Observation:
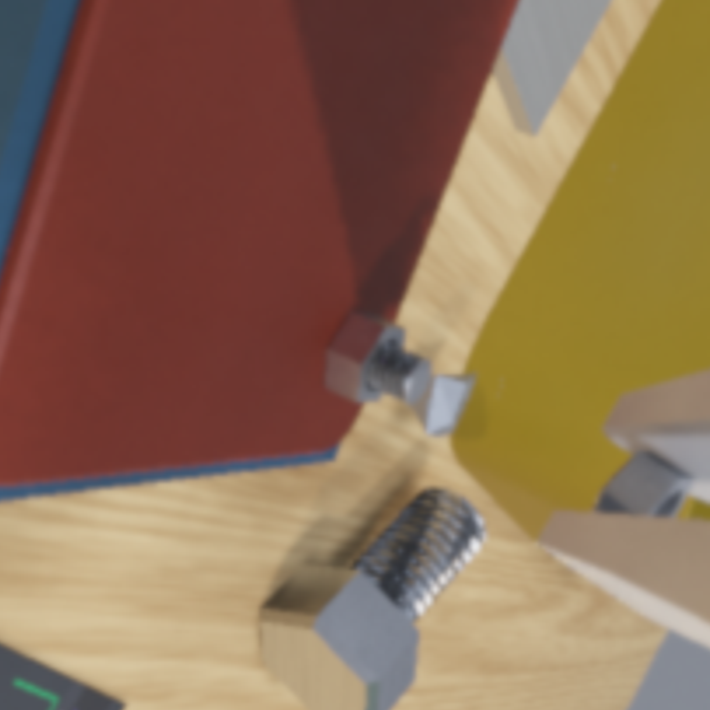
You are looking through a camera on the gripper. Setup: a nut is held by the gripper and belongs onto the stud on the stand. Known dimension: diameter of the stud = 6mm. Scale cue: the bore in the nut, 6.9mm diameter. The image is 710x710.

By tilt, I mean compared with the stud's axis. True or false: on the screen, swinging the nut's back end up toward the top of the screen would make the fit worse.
False
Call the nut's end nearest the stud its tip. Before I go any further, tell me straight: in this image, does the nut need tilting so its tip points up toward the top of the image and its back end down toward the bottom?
No
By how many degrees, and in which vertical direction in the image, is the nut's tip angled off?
11° up
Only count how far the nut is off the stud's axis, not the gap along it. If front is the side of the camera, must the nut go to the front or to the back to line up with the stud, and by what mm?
To the back, 8 mm.
